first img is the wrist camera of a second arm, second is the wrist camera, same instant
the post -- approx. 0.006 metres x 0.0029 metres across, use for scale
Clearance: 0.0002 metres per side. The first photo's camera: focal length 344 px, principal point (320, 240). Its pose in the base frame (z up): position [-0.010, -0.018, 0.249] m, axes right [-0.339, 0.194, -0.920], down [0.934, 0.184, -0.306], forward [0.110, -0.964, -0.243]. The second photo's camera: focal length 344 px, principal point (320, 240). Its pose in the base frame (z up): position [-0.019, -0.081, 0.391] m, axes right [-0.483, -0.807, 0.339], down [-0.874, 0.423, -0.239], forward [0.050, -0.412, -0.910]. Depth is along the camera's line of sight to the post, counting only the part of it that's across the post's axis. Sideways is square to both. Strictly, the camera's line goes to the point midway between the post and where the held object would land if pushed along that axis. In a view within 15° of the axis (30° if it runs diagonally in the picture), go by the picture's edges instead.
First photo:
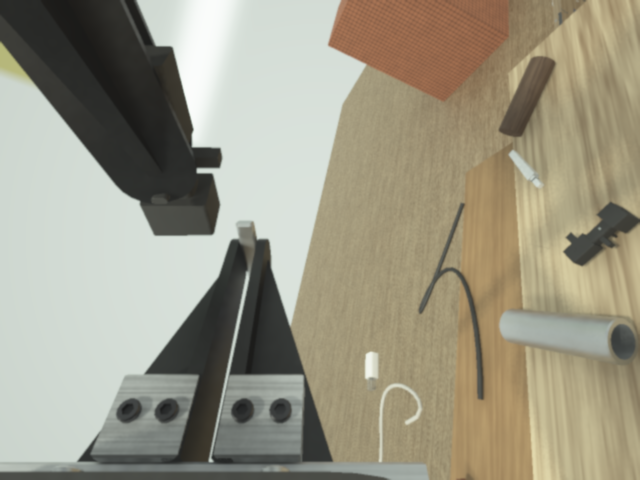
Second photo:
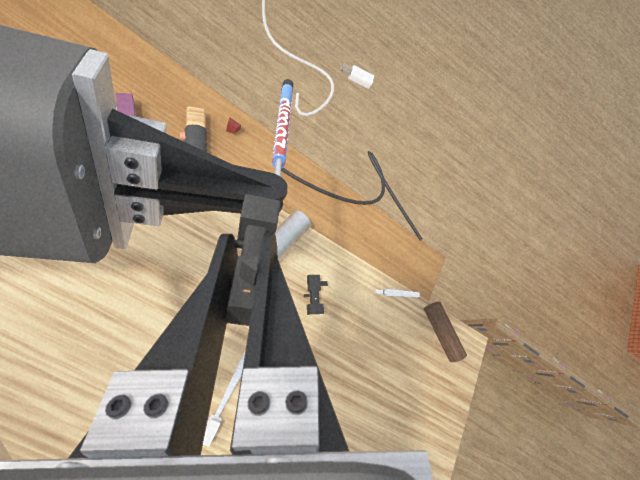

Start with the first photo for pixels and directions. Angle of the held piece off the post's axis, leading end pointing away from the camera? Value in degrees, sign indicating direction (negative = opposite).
2
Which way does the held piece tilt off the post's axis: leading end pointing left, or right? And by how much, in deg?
left, 2 degrees
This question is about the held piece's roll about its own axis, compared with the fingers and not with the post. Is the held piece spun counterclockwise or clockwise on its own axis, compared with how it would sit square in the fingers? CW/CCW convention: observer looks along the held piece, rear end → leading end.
clockwise
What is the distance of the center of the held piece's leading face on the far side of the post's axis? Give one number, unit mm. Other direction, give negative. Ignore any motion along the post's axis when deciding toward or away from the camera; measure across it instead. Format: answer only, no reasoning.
-0.8
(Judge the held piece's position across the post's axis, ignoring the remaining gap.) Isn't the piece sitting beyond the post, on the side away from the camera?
No
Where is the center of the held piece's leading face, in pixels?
(188, 219)
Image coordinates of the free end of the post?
(244, 222)
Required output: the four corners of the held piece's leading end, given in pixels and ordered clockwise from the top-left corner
(165, 203), (221, 203), (214, 236), (152, 236)
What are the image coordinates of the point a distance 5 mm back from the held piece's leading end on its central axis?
(184, 206)
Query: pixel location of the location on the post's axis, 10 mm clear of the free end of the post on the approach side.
(239, 198)
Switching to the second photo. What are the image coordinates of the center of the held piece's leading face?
(260, 210)
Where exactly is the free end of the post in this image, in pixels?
(271, 222)
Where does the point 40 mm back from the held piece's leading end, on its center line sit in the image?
(244, 302)
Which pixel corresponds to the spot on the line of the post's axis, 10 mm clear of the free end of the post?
(269, 239)
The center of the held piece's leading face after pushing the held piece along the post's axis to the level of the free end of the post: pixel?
(262, 197)
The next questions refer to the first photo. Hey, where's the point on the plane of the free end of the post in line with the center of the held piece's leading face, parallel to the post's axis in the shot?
(195, 237)
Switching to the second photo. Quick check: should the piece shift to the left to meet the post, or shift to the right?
It should shift to the right.
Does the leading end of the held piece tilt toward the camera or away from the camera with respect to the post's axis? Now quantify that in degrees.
toward, 2 degrees
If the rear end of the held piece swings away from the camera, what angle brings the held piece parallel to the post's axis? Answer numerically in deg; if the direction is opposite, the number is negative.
-2
